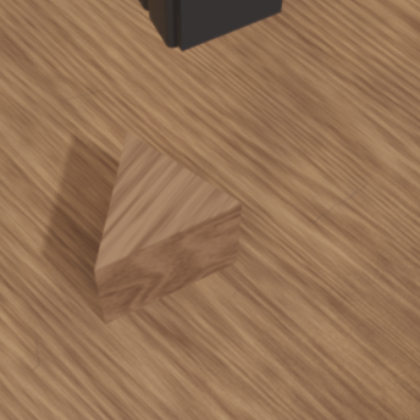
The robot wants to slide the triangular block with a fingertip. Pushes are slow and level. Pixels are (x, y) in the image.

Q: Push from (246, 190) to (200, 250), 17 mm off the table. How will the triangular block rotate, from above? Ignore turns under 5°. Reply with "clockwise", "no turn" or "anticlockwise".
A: clockwise
